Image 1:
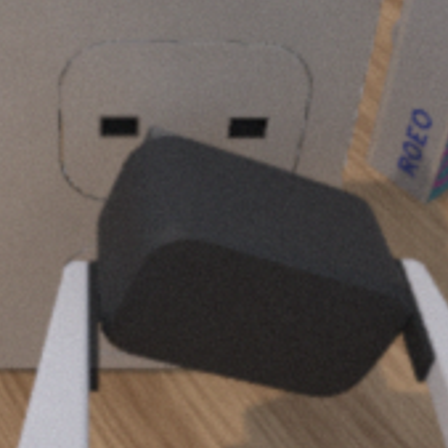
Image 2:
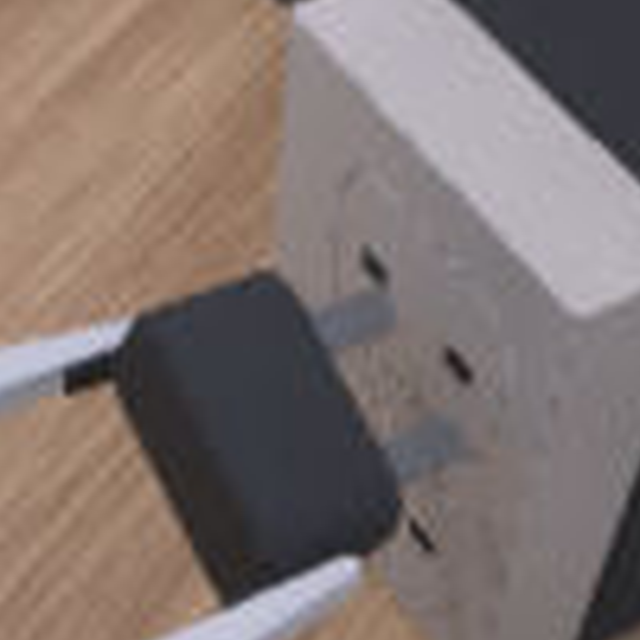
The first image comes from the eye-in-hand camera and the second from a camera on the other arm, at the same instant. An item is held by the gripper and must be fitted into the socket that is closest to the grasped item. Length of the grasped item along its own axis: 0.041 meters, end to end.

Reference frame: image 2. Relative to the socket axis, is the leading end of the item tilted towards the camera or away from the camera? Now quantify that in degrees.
5° away
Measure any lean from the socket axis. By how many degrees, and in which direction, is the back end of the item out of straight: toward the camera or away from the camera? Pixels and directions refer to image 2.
5°, toward the camera
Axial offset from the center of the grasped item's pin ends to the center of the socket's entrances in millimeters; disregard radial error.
2.7 mm
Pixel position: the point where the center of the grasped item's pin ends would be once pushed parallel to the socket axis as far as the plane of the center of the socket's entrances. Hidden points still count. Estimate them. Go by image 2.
[436, 365]
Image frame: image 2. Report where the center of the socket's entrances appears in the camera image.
[415, 316]
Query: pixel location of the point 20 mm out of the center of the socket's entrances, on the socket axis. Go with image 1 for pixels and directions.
[195, 206]
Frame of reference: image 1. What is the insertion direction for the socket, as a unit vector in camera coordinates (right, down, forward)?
[0.00, -0.69, 0.73]
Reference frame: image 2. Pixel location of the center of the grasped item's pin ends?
[421, 372]
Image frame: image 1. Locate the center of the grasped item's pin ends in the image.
[221, 157]
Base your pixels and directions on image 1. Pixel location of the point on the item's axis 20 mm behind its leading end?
[240, 230]
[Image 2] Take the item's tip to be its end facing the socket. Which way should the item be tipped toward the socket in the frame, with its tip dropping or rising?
rising
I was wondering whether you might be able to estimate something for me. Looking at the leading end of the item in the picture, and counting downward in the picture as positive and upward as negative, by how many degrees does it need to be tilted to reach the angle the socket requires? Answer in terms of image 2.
-2°
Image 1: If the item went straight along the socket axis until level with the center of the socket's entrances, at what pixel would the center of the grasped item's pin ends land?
[219, 147]
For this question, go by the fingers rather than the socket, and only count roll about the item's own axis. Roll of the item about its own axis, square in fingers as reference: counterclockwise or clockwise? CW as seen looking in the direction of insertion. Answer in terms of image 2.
Clockwise
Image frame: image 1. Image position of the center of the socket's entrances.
[184, 127]
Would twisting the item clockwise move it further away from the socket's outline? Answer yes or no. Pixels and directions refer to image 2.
Yes
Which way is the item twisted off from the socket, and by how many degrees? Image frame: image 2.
Clockwise, 20°
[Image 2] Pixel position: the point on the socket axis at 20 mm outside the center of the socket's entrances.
[299, 366]
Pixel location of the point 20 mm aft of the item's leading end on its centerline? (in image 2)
[308, 417]
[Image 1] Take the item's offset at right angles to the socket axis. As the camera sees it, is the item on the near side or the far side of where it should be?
the far side
